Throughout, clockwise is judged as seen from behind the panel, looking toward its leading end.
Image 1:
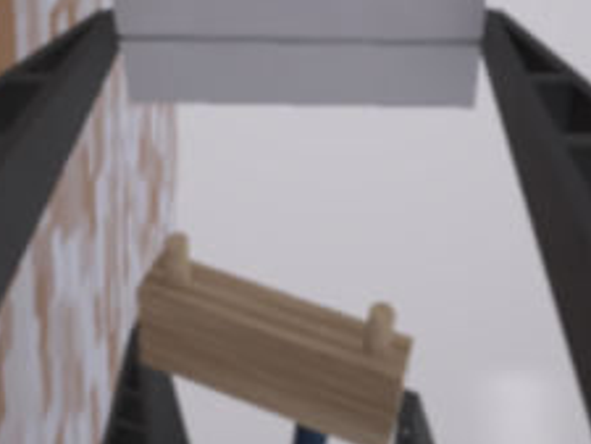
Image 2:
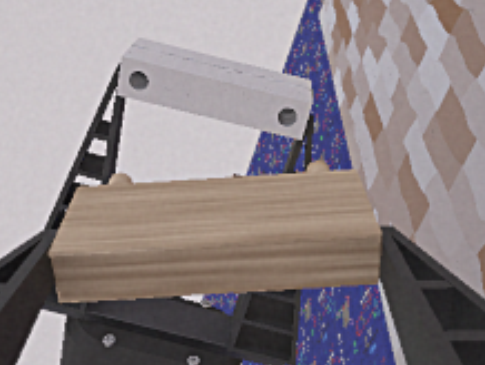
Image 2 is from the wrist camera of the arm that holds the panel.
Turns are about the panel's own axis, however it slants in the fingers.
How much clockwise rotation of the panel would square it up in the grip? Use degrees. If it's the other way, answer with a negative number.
+2.5
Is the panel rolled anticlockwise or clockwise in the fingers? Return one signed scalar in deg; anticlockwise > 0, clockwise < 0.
+2.5
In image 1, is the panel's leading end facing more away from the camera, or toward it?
Toward
